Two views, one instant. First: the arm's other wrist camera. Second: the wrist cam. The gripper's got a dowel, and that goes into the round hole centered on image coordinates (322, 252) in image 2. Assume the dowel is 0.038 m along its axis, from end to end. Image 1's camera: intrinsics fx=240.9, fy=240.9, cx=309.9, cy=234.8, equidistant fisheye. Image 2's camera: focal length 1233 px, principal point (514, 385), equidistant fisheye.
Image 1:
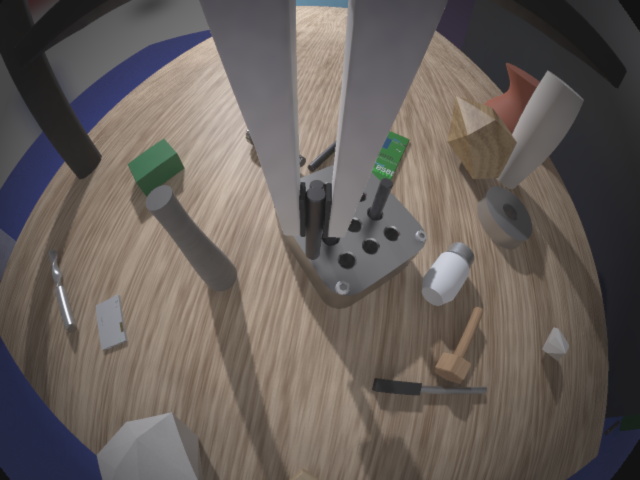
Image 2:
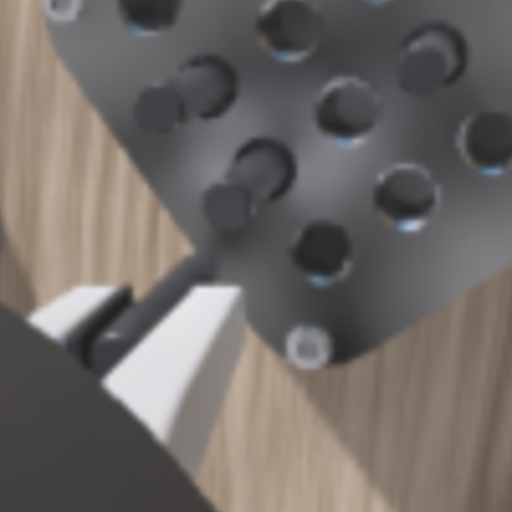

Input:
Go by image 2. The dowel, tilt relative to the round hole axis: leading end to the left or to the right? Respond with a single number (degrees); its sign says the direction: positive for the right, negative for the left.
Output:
-0.6
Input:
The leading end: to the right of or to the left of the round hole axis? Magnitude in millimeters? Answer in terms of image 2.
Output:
15.8 mm left
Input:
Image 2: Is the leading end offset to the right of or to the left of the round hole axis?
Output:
Left
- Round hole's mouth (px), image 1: (347, 260)
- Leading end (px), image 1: (312, 253)
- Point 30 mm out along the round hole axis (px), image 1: (359, 224)
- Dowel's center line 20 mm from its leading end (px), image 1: (314, 227)
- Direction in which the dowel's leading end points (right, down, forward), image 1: [-0.02, 0.52, 0.86]
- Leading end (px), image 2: (197, 274)
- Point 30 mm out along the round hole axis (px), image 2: (284, 315)
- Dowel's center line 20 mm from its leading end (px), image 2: (158, 315)
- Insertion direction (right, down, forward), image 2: [0.00, -0.34, 0.94]
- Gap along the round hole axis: 7.6 mm
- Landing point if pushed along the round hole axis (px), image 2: (210, 260)
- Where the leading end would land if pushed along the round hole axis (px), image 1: (312, 261)
